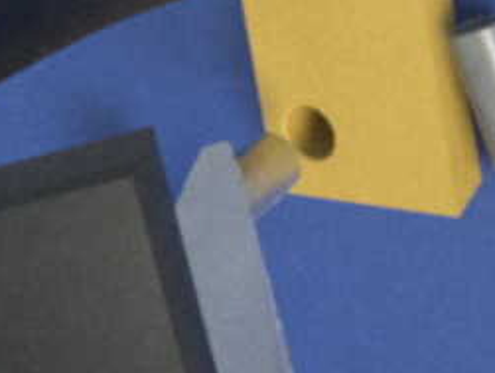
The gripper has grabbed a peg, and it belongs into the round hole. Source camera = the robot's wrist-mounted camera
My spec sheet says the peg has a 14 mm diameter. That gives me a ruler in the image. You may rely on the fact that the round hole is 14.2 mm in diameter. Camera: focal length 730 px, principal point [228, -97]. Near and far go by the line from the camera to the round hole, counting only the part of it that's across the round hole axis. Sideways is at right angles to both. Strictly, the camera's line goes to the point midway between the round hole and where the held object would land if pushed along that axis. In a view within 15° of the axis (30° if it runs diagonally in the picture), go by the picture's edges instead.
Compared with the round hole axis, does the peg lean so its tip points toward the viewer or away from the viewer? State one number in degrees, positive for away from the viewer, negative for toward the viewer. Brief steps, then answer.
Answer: If it were straight, the peg would be seen about 42° from end-on
It's seen about 42° from end-on
Its back end leans 42 - 42 = 0°
Answer: 0

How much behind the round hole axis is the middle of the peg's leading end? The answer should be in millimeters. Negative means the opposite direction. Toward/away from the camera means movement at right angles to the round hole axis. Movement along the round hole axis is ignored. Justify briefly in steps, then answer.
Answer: Tip at [275, 160], round hole at [308, 133]
Gap along the axis ≈ 16.2 mm
Pushed straight in, it lands at [308, 133]
Its miss has a component of 0.0 px toward the viewer
Scale that way ≈ 3.06 px/mm
Offset = 0.0 / 3.06 = 0.0 mm
Answer: 0.0

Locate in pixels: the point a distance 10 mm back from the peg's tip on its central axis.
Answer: [253, 179]

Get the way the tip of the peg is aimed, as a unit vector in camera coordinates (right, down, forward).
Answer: [0.57, -0.15, 0.81]

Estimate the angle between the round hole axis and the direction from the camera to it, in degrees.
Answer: 39°

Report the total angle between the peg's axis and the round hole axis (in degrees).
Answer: 0°
